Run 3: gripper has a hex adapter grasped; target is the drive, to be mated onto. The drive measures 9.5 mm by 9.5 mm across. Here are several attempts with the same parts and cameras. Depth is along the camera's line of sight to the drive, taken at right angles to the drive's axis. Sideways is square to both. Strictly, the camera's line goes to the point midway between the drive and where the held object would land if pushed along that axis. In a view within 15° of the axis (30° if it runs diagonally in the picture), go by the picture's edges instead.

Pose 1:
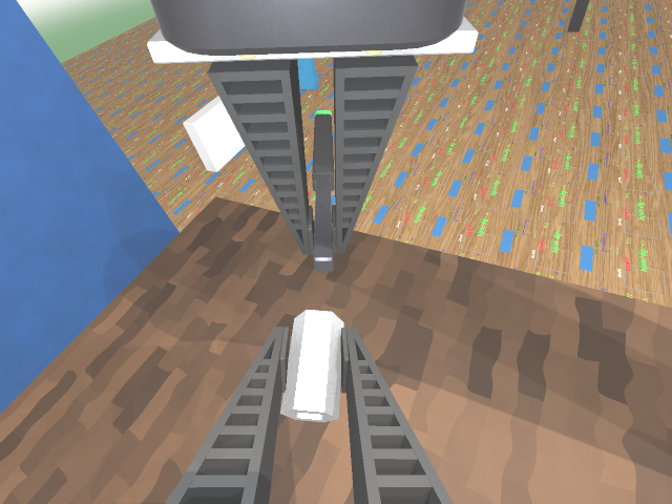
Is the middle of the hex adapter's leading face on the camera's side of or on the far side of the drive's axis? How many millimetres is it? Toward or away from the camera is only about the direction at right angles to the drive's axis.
Far side, 1 mm
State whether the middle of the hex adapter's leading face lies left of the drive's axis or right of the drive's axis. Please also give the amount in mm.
Left, 2 mm
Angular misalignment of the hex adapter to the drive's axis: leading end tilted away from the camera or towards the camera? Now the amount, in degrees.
Towards, 11°
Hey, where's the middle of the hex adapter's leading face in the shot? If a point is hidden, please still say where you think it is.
(319, 319)
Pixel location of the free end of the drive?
(323, 266)
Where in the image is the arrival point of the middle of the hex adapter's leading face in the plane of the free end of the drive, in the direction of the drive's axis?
(319, 267)

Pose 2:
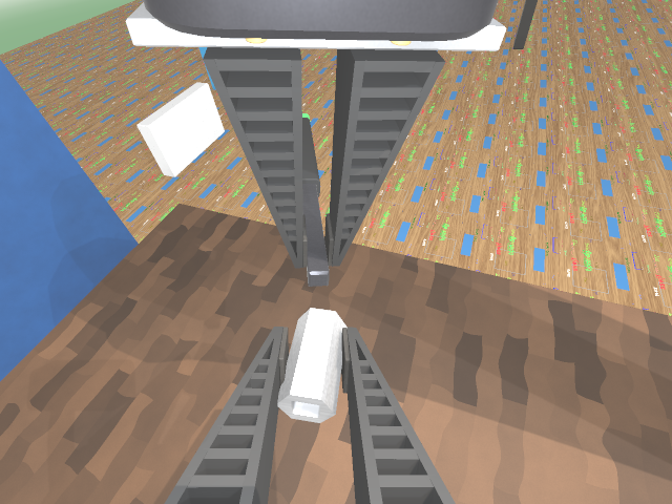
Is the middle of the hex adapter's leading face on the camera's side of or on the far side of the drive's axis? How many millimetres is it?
Far side, 9 mm
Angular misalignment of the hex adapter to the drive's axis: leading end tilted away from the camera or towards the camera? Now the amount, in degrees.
Away, 2°
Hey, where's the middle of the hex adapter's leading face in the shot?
(322, 322)
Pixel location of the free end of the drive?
(318, 280)
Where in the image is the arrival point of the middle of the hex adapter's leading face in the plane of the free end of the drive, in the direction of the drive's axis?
(319, 293)

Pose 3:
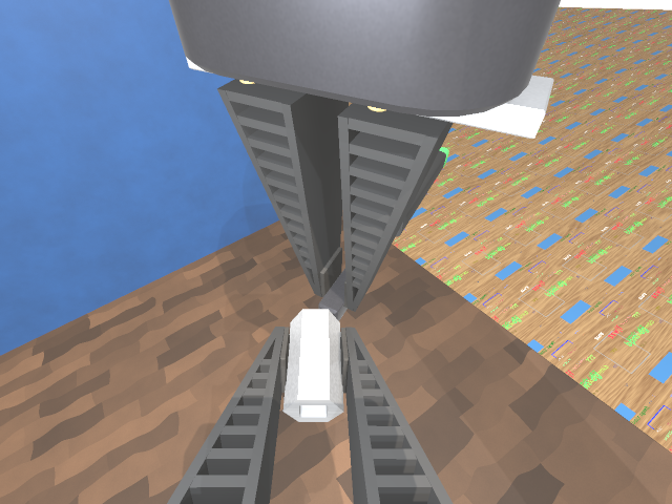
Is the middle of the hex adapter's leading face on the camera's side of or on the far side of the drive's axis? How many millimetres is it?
Far side, 1 mm
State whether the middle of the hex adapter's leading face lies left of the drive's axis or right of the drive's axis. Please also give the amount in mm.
Left, 3 mm
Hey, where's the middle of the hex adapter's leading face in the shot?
(315, 321)
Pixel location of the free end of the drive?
(326, 315)
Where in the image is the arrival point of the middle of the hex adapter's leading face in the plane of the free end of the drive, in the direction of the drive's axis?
(321, 313)

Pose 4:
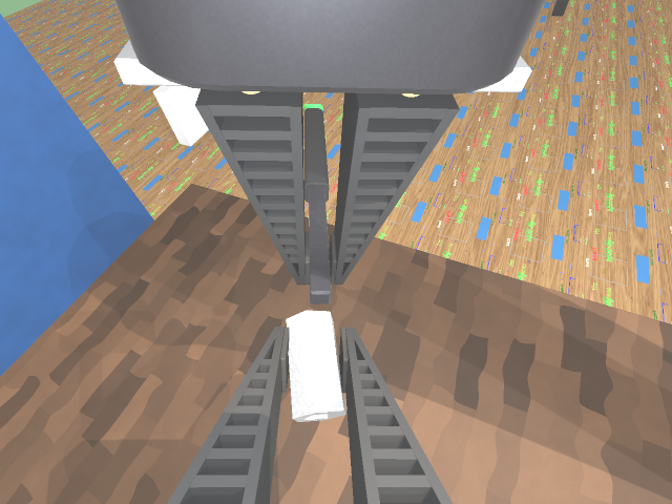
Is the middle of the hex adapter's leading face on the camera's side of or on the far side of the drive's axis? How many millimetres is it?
0 mm
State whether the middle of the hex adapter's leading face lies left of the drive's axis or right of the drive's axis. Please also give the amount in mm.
Left, 5 mm
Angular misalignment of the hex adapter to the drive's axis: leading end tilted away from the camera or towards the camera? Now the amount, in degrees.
Towards, 10°
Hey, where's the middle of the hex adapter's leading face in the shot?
(310, 319)
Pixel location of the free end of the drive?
(320, 299)
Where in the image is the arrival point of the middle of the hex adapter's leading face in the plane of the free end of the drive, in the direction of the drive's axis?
(309, 300)
